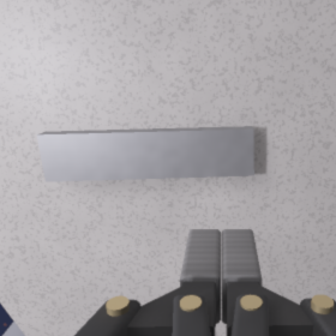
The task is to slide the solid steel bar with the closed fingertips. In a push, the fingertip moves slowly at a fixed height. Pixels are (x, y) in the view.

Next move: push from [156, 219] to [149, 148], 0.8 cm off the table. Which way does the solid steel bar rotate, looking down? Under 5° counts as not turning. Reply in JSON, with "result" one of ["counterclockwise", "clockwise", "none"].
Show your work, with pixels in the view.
In the view, it goes mostly up.
The center of mass is at [149, 153].
The push's line passes through the center of mass.
Pushing up, through the center of mass, slides it with almost no turn.
Answer: {"result": "none"}
